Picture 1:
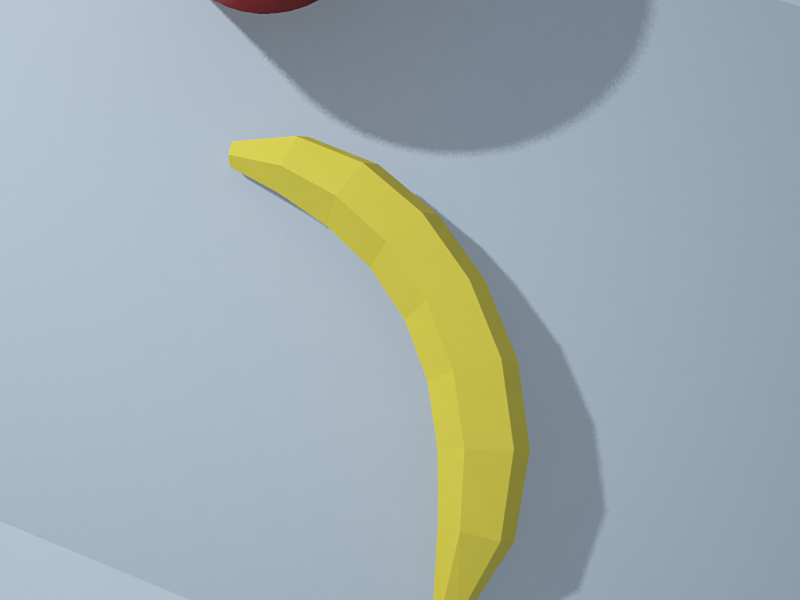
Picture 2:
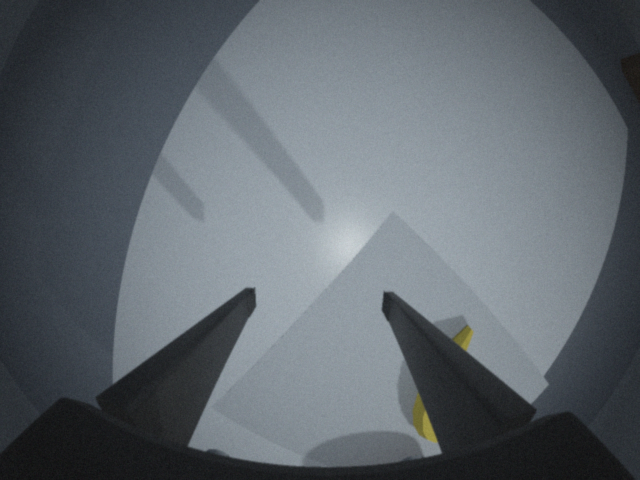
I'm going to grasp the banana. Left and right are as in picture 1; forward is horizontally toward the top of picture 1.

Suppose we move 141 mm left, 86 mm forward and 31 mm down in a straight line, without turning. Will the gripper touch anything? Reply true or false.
true
